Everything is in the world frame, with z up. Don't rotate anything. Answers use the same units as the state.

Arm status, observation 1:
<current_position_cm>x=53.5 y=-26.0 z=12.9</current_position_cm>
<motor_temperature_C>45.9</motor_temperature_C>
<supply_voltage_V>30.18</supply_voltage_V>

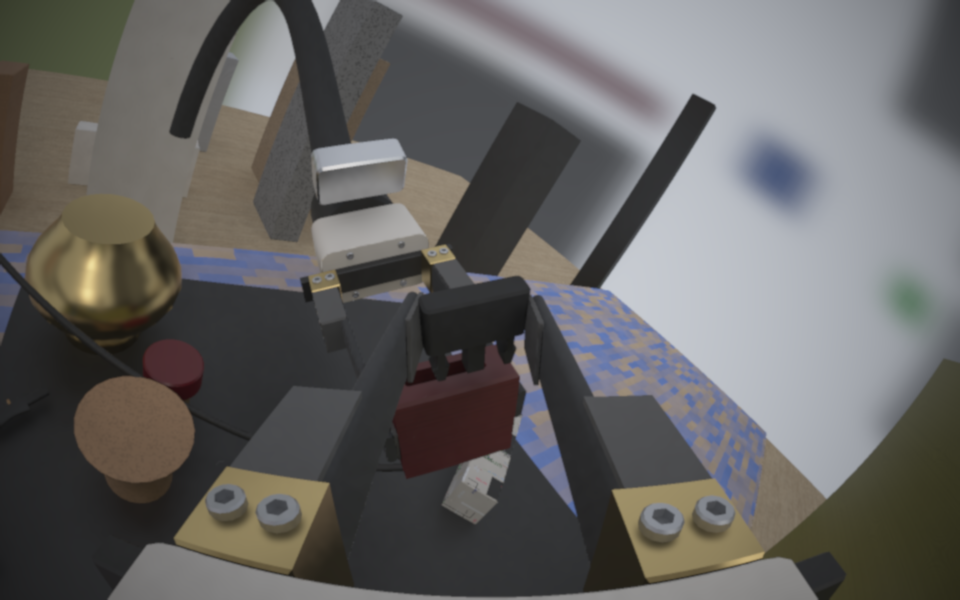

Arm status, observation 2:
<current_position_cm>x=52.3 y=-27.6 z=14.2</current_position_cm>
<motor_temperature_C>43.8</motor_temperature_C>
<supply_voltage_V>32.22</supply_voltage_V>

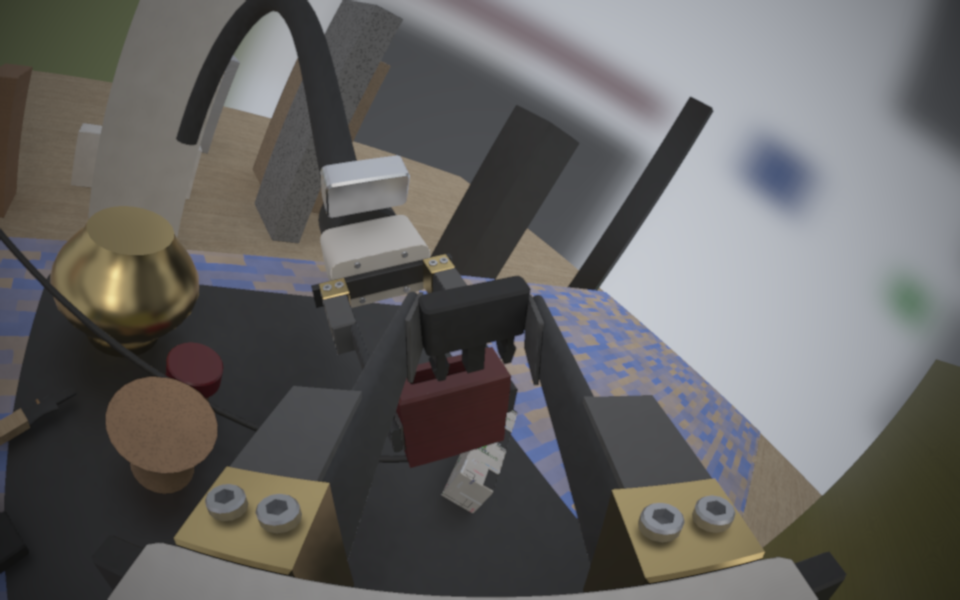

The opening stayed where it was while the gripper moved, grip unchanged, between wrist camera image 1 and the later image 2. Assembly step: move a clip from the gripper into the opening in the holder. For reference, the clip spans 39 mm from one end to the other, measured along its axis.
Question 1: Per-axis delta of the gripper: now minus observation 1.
x=-1.2 y=-1.6 z=1.3
